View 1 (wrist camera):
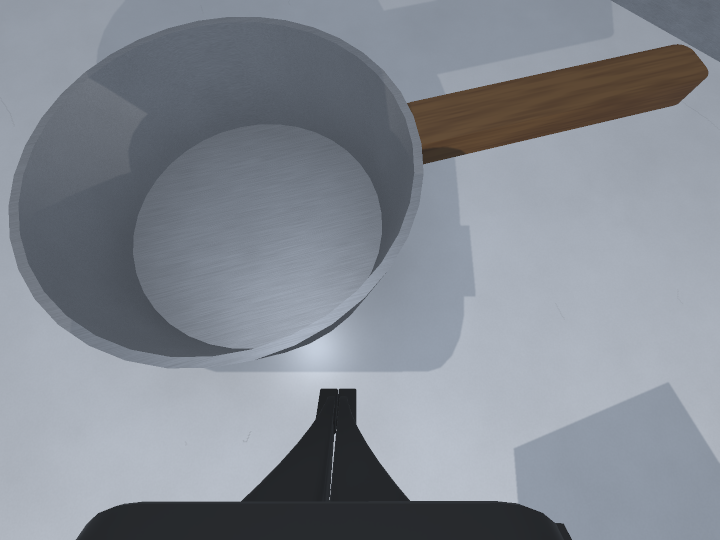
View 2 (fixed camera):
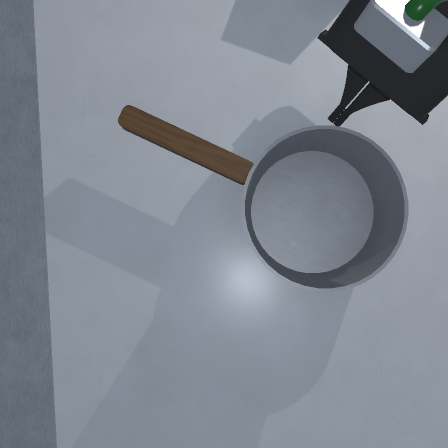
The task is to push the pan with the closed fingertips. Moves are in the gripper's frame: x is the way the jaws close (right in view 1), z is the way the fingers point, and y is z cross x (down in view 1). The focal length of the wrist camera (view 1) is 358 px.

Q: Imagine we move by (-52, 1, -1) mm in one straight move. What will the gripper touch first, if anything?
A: Nothing

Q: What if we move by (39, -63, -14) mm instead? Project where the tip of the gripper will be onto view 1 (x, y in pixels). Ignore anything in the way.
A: (450, 270)

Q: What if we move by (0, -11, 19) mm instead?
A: (340, 346)
